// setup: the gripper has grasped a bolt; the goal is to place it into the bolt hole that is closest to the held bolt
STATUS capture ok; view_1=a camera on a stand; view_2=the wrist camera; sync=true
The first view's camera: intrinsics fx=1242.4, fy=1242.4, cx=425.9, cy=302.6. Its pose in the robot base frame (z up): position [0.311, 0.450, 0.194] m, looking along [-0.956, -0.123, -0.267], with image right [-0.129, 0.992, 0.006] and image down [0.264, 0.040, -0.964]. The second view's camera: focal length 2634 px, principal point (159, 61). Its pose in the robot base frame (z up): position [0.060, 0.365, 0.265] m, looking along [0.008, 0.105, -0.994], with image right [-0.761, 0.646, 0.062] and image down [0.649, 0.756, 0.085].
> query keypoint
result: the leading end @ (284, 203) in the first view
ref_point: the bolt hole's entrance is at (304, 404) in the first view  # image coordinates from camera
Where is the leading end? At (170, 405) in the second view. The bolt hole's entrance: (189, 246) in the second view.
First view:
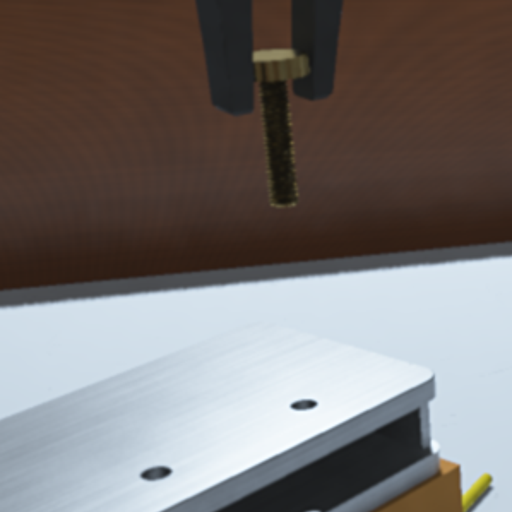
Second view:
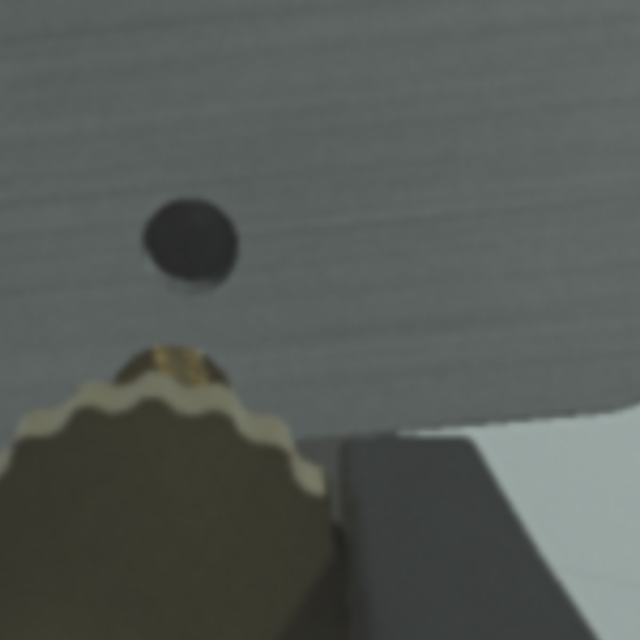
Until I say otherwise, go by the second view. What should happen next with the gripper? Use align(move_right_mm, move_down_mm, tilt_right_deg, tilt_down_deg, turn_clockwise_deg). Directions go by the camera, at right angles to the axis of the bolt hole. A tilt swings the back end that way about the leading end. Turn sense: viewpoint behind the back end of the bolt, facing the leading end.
align(0.1, 0.0, 0, 0, 0)
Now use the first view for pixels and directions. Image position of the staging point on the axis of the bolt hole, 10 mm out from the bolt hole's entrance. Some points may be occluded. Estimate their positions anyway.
(299, 361)
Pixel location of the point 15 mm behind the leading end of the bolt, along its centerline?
(277, 129)
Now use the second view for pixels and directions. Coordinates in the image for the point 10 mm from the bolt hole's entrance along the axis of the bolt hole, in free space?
(186, 274)
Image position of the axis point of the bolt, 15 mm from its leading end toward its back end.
(160, 490)
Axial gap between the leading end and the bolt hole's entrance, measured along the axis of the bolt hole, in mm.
44.3 mm
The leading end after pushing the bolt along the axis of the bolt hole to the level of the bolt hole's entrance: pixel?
(188, 246)
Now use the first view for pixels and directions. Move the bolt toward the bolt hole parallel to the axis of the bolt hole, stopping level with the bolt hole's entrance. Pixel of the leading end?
(303, 405)
